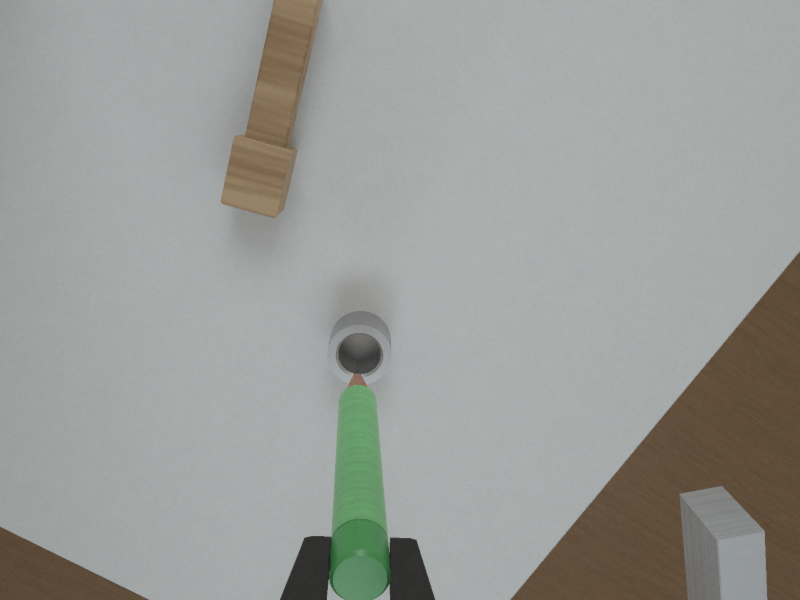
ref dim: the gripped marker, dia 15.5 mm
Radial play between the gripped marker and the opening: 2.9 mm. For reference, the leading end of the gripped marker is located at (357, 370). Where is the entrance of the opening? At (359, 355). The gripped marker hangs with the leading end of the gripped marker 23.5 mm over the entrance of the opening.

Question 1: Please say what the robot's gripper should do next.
It's lined up and straight, so push it straight in.
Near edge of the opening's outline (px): (361, 335)
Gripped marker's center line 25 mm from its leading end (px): (357, 392)
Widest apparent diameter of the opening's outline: 43 px
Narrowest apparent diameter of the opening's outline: 40 px
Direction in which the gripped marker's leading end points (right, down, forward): [-0.07, -0.26, 0.96]
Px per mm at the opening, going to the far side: 1.9
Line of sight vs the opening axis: 21°
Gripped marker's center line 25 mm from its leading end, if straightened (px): (355, 393)
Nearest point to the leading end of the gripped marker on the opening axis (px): (358, 373)
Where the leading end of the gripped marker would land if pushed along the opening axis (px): (358, 353)
